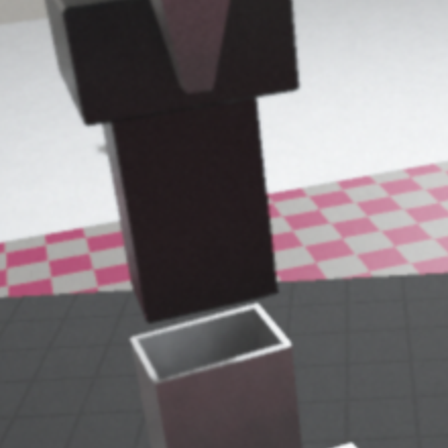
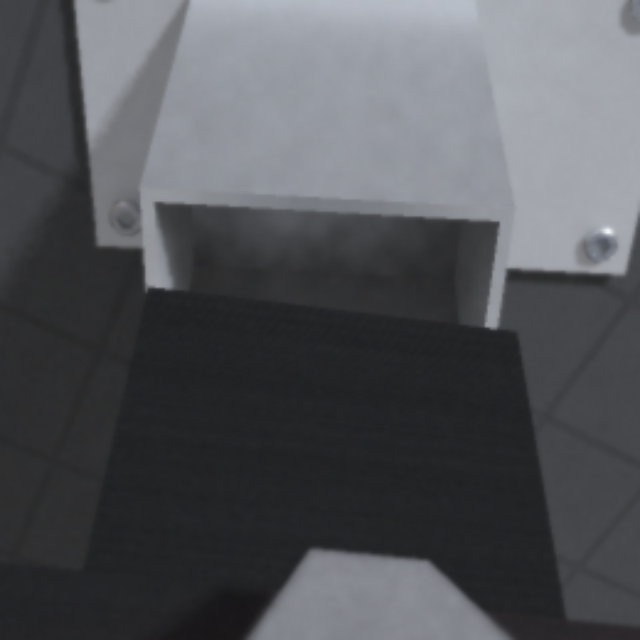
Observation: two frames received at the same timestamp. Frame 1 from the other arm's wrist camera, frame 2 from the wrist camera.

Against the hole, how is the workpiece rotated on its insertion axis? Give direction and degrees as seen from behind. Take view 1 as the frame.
Clockwise 4°
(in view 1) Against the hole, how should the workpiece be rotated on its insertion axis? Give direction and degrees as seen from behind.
Anticlockwise 4°
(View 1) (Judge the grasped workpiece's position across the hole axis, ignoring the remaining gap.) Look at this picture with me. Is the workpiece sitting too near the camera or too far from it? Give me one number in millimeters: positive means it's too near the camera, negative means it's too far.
+1 mm
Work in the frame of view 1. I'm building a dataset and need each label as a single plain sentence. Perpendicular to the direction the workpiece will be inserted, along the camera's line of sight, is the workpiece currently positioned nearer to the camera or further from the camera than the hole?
It is positioned nearer to the camera.
